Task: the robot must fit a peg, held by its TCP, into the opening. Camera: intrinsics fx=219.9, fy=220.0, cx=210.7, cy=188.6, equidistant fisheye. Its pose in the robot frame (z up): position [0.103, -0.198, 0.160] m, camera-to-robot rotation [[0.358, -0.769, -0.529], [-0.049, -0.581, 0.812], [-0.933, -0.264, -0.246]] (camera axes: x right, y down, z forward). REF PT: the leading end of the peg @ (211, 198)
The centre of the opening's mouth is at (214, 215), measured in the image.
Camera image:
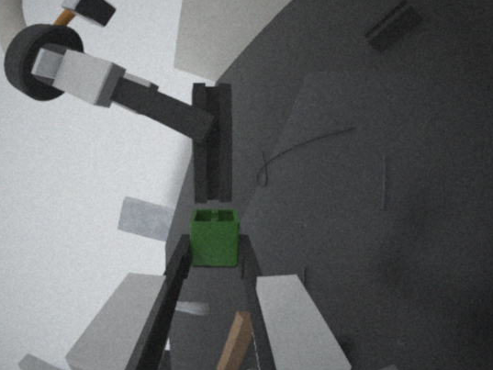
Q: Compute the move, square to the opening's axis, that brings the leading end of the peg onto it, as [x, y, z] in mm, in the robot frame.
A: [-0.9, 3.9, -3.0]
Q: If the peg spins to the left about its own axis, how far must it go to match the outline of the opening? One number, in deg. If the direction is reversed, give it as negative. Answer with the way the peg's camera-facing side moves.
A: 9
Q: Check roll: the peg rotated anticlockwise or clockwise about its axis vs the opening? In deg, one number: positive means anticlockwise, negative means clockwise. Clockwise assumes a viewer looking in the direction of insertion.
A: 9
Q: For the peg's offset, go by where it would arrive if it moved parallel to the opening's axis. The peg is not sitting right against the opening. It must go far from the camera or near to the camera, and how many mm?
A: Far from the camera, by 4 mm.
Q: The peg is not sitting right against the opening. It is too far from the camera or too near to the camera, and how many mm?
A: Too near to the camera, by 4 mm.
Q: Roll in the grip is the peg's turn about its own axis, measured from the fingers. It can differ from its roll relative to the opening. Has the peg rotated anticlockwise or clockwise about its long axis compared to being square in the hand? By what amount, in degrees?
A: anticlockwise, 20 degrees
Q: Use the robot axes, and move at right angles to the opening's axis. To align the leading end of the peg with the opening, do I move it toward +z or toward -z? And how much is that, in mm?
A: -z, 3 mm
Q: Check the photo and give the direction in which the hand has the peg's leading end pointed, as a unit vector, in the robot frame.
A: [-0.85, -0.42, -0.31]
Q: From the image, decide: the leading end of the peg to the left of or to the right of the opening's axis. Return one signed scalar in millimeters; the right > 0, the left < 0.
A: -2
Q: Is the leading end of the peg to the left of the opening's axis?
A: yes
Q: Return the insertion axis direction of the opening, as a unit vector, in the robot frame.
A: [-0.85, -0.43, -0.31]
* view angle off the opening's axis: 73 degrees
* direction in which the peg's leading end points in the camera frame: [0.01, 0.98, 0.19]
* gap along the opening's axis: 12 mm
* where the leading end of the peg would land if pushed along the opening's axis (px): (211, 217)
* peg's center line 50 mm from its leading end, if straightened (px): (210, 113)
